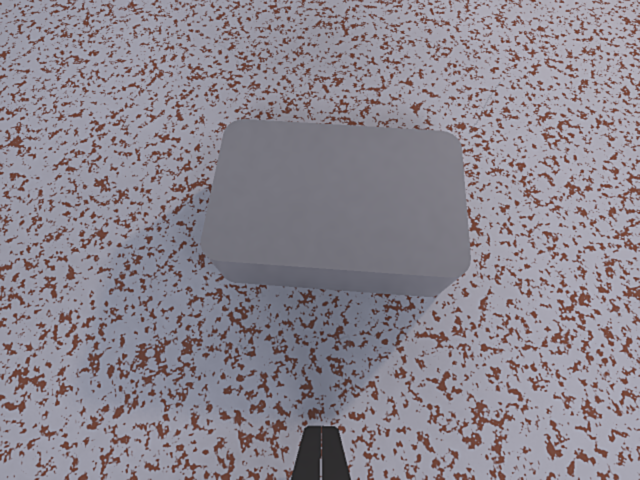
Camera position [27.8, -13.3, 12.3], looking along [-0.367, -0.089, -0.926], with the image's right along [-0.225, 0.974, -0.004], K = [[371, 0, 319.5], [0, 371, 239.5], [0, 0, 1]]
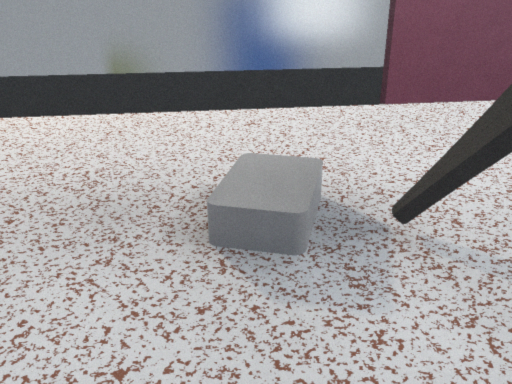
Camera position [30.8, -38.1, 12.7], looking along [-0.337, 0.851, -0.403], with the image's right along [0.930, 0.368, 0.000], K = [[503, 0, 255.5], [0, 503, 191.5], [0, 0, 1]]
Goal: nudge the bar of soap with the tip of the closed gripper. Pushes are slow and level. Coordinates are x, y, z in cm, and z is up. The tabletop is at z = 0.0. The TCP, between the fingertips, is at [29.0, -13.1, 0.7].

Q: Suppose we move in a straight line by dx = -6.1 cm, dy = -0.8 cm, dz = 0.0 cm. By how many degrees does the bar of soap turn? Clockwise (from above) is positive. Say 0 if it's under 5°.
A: 0
